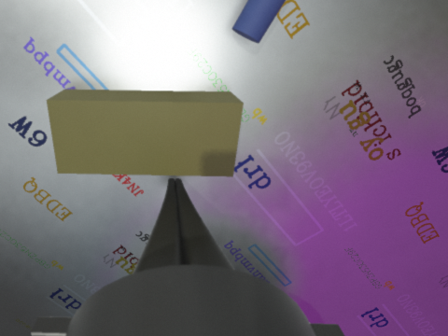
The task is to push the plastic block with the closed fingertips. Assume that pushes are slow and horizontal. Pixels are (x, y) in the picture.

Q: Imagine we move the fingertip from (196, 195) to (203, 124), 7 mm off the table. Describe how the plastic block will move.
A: It slides, and turns counterclockwise by about 30° (seen from above).
